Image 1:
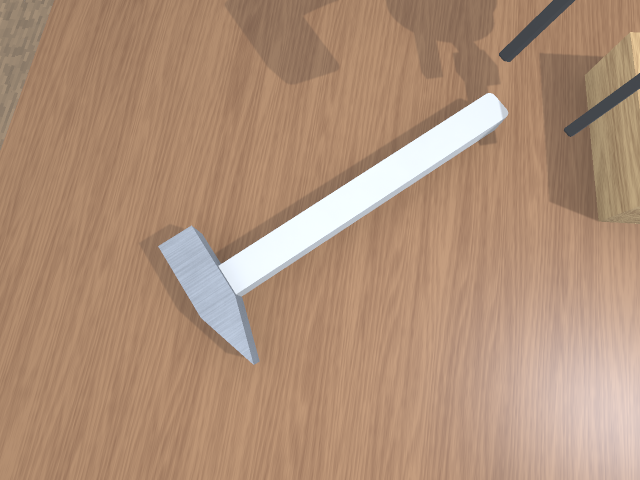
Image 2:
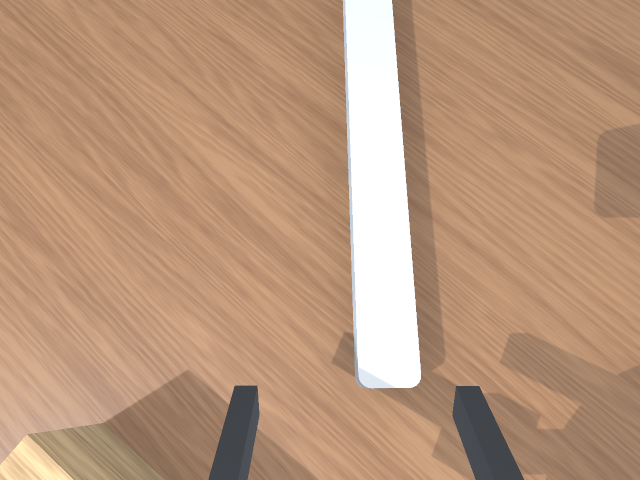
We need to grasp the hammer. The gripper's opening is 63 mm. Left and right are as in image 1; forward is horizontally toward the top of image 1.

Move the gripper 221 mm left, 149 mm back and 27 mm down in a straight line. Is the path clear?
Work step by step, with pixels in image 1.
Path of the gripper's tip: [534, 95] to [221, 309]
Height above the table: 47 mm to 20 mm
After 251 mm, a finger hits the hammer at [212, 260].
Answer: No.
